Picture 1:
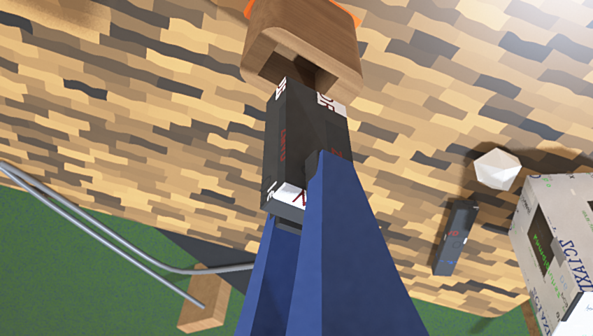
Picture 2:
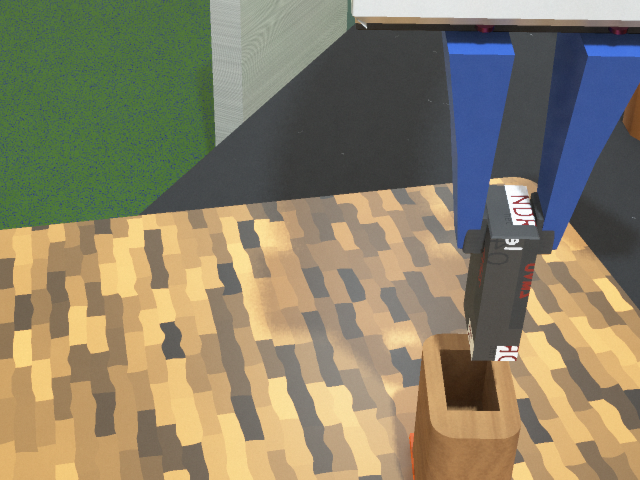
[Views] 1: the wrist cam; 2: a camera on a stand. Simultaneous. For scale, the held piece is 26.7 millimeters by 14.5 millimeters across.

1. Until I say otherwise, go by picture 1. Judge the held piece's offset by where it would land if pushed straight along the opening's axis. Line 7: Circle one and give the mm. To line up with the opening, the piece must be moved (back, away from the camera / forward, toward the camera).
Back, away from the camera, 3 mm

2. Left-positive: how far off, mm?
-3 mm

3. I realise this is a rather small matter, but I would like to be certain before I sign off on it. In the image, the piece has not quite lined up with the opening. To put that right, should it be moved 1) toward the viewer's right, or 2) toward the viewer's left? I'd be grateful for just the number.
2

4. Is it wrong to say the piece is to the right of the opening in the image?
No

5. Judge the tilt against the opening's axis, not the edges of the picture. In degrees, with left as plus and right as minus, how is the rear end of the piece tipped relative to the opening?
-2°

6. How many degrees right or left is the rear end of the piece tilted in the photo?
2° right.
